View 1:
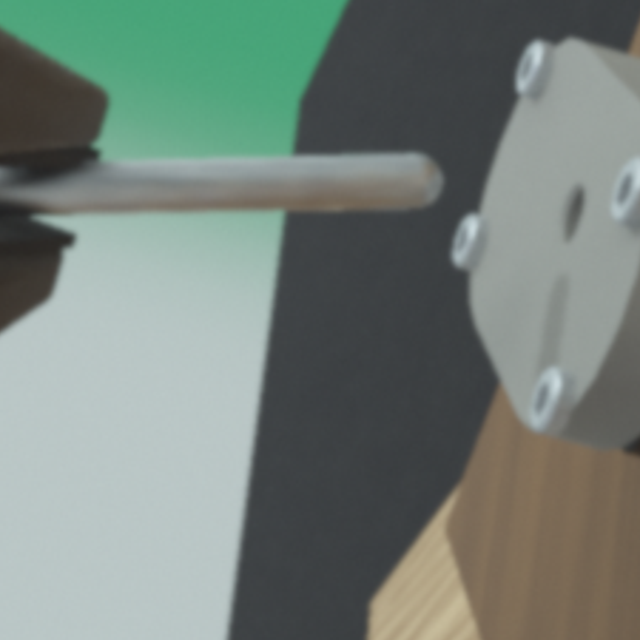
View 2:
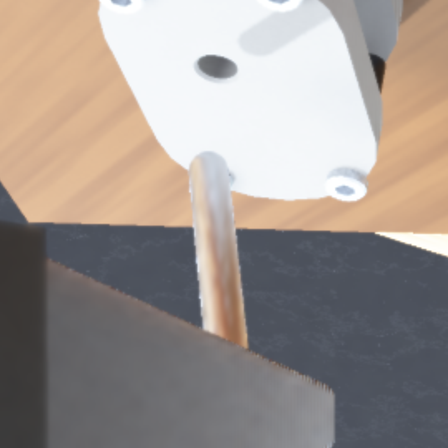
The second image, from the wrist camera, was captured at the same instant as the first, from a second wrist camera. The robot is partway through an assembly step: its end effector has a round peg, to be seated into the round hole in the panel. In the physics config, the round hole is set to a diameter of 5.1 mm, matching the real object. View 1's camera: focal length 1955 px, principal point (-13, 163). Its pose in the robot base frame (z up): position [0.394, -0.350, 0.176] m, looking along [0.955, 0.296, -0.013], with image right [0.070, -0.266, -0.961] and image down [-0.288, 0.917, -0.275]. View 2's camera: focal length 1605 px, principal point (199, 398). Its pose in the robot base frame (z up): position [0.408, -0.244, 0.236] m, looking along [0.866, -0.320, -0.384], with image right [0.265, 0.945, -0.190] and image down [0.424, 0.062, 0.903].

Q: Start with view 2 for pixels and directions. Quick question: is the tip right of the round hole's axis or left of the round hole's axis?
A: Right

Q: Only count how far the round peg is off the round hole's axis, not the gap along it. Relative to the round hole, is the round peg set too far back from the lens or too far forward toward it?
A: Too far back from the lens, 1 mm.

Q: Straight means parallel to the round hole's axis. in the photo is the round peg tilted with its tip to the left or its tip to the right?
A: left

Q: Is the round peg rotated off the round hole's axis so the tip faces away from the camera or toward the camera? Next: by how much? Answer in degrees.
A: Away, 9.8°

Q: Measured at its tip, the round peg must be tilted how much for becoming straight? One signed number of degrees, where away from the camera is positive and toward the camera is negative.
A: -9.8°

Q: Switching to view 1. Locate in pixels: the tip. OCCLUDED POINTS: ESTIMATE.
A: (440, 180)

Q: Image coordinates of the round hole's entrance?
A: (570, 215)

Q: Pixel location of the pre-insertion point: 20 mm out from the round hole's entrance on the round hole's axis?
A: (356, 153)

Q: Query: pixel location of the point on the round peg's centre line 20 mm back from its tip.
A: (218, 185)

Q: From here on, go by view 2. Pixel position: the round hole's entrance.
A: (217, 69)

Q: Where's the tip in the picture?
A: (206, 155)

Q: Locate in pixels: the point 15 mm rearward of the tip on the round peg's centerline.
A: (217, 255)

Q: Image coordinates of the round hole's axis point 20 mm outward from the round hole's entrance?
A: (186, 207)

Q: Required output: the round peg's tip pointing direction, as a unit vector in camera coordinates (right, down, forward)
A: [-0.08, -0.86, 0.51]

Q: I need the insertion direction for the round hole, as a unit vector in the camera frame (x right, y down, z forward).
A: [0.19, -0.90, 0.38]

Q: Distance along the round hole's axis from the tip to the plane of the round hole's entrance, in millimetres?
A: 12 mm

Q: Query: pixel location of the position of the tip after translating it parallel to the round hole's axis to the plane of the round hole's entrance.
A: (224, 76)

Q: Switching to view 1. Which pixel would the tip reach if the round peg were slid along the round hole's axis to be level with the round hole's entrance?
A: (565, 216)
